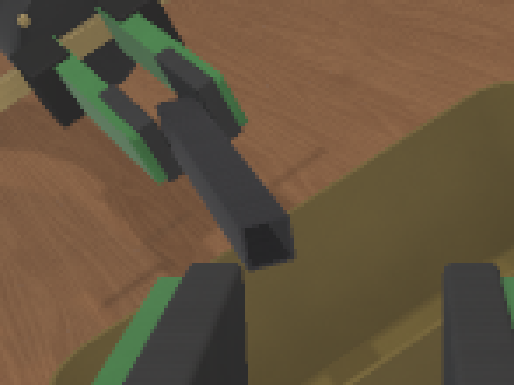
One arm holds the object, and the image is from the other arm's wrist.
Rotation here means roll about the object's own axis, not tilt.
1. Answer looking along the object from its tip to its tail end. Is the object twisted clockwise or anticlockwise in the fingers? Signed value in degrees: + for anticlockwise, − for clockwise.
-20
